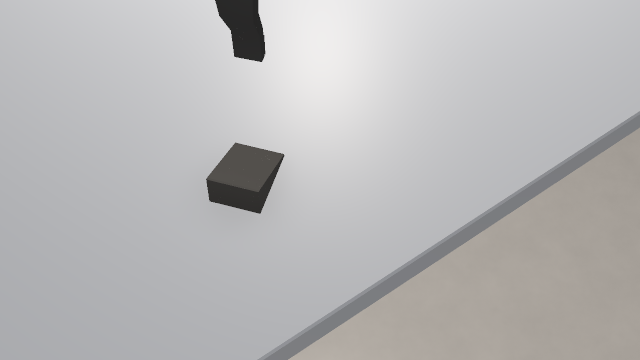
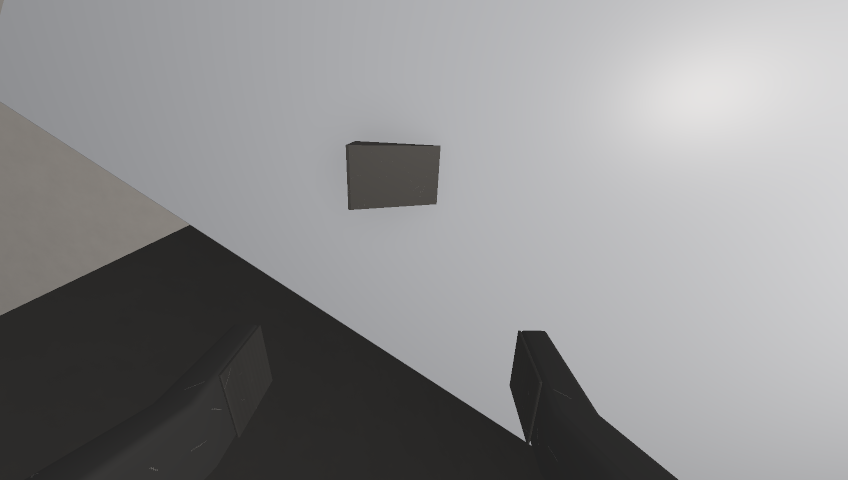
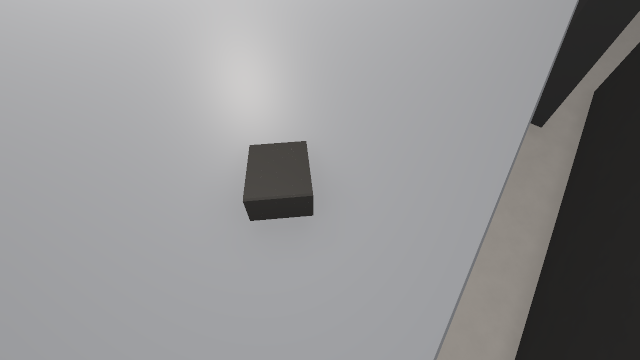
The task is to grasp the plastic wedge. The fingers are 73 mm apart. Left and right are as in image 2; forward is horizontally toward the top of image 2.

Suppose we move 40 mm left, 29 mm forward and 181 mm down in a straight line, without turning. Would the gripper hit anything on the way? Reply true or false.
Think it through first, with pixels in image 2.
Path of the gripper's tip: (389, 356) to (363, 162)
Height above the table: 181 mm to 0 mm
After 176 mm, a finger hits the plastic wedge at (412, 154).
Answer: true
